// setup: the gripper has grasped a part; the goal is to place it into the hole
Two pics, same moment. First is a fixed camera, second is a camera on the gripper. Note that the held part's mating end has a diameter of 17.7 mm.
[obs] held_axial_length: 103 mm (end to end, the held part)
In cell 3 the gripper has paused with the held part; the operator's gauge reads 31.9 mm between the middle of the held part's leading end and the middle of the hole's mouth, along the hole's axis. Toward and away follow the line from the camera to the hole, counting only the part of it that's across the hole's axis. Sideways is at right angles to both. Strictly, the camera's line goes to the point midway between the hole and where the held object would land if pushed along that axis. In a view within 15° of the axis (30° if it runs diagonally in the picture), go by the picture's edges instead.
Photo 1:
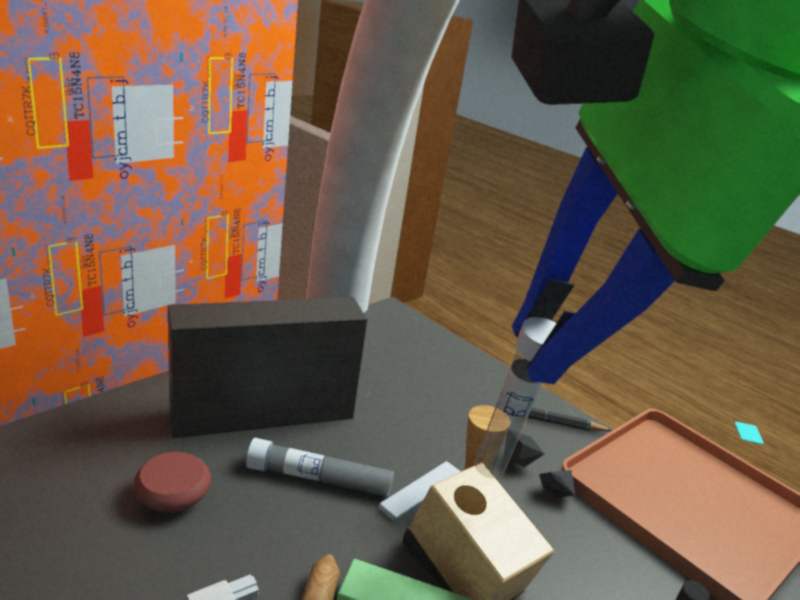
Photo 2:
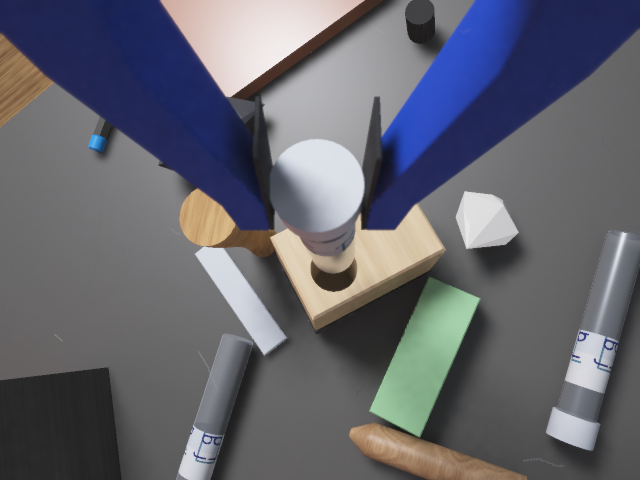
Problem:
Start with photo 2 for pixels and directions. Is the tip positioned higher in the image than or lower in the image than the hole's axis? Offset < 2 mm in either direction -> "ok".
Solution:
ok
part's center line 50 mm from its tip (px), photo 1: (513, 406)
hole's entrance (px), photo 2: (333, 268)
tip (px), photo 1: (489, 467)
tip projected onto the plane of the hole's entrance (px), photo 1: (470, 499)
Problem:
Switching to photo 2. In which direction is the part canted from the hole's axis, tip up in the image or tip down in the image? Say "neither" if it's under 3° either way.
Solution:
up
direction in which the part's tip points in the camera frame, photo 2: [0.06, 0.17, 0.98]
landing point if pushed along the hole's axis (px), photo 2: (333, 268)
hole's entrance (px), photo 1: (470, 499)
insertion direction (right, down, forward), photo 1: [-0.27, 0.75, 0.61]
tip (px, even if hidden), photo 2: (333, 251)
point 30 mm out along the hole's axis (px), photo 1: (487, 469)
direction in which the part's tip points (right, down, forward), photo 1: [-0.17, 0.78, 0.60]
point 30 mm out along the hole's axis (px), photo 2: (334, 253)
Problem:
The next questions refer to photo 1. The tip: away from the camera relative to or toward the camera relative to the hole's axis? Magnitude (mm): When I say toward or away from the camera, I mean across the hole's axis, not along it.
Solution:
0 mm
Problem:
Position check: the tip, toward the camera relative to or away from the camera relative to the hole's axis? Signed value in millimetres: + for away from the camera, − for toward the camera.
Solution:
0
